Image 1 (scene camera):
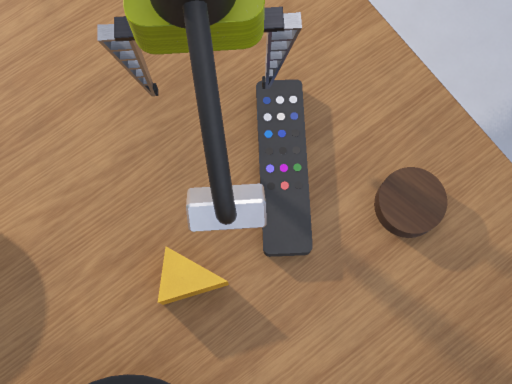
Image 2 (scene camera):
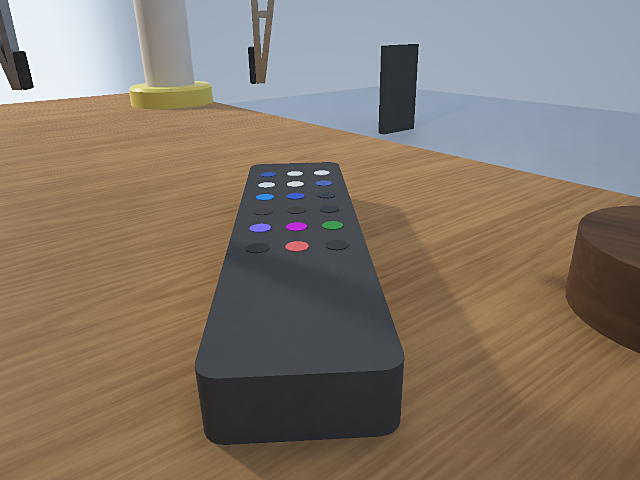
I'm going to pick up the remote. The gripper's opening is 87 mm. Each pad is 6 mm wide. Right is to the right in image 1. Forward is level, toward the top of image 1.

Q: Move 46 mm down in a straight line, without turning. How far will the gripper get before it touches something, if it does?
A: About 40 mm
